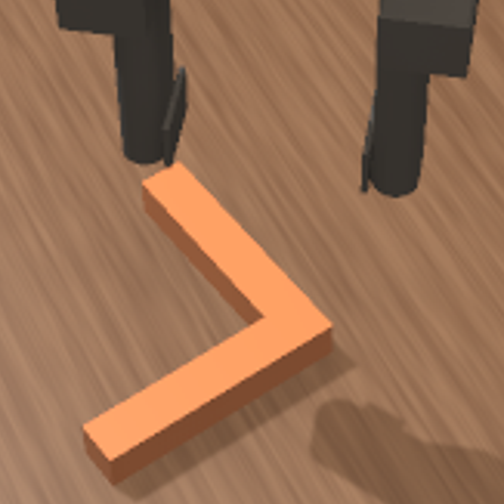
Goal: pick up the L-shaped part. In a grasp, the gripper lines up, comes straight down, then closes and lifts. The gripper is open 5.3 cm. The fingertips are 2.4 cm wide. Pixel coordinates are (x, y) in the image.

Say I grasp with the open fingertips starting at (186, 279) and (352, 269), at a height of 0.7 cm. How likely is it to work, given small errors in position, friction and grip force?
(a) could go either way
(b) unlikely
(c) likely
c
